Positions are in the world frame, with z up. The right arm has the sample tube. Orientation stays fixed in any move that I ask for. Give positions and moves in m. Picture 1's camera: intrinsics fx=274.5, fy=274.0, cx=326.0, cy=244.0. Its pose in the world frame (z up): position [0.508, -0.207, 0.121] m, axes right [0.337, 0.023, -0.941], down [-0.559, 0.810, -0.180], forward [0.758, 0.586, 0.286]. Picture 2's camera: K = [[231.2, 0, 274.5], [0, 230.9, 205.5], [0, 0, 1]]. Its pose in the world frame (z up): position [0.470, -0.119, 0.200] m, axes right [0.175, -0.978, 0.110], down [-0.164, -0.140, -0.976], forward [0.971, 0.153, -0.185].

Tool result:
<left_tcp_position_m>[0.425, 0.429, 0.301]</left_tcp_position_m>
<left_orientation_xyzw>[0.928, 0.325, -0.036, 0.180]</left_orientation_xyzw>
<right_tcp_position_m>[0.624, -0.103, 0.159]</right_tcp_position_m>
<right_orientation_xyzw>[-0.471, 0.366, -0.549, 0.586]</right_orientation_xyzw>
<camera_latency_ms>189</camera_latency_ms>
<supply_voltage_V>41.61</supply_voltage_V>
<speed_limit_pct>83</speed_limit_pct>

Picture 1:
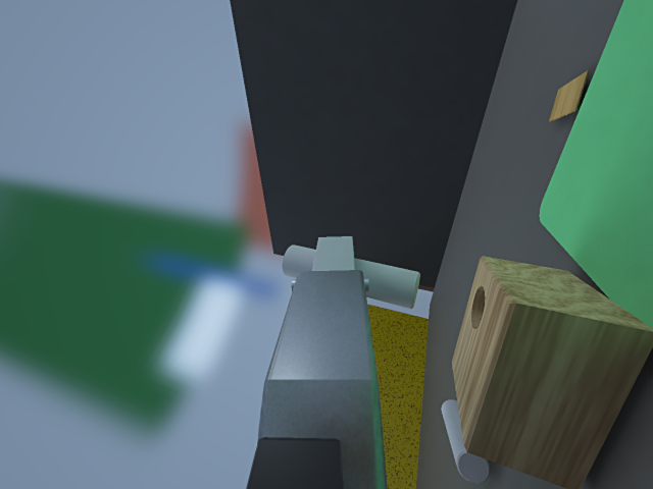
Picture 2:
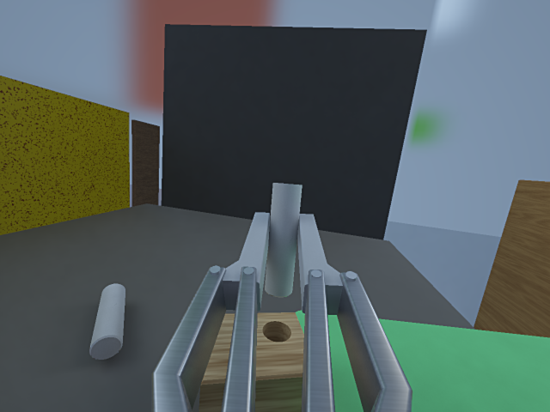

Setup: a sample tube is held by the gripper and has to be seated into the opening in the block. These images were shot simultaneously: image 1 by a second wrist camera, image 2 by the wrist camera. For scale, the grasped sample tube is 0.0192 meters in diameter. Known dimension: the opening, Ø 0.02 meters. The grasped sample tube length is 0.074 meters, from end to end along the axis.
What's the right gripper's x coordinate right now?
0.624
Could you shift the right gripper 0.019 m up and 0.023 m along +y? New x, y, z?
[0.624, -0.080, 0.178]
